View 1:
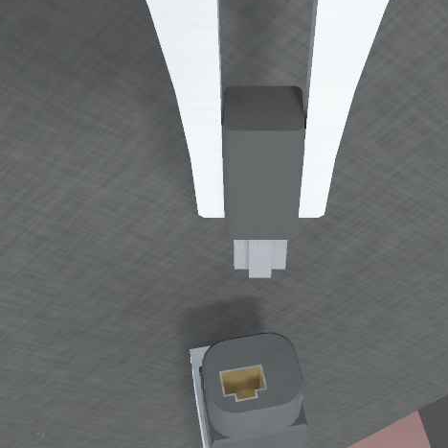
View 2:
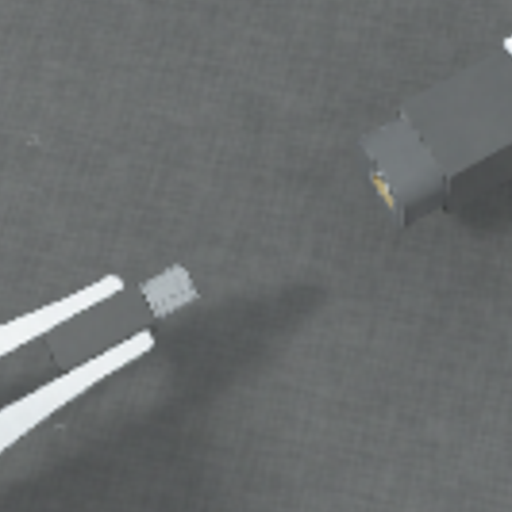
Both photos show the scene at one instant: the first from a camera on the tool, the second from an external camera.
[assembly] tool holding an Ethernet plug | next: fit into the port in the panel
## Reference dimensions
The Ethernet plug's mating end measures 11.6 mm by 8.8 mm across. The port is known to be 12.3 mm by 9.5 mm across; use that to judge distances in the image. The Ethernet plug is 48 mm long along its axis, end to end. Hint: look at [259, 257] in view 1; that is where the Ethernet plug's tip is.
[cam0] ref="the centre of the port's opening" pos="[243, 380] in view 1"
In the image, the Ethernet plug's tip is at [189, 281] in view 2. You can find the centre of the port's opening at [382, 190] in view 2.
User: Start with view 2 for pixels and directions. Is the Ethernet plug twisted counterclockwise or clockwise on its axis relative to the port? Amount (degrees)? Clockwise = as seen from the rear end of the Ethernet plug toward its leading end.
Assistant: clockwise, 11 degrees
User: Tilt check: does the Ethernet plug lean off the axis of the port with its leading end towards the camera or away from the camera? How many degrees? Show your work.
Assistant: If it were straight, the Ethernet plug would be seen about 83° from end-on
It's seen about 83° from end-on
Its rear end leans 83 - 83 = 0°
Final answer: 0 degrees
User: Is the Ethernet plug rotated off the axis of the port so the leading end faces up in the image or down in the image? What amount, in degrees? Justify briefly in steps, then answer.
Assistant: Leading end at [189, 281]
30 mm back along its center line: [104, 328]
If it were straight, that would be at [104, 328]
The difference has a component of 0.0 px down in the image
At about 3.24 px/mm, that's 0.0 / 3.24 = 0.0 mm
Its rear end leans asin(0.0 / 30) = 0° that way
Final answer: 0 degrees
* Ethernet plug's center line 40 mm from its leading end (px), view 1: [262, 137]
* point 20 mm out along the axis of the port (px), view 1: [242, 349]
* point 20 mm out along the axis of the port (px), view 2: [329, 219]
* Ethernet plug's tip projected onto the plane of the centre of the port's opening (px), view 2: [377, 178]
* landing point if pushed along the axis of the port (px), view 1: [256, 387]
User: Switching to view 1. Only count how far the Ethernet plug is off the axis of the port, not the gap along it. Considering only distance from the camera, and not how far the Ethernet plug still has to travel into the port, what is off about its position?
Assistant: It is too close to the camera
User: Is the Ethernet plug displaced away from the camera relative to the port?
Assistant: No
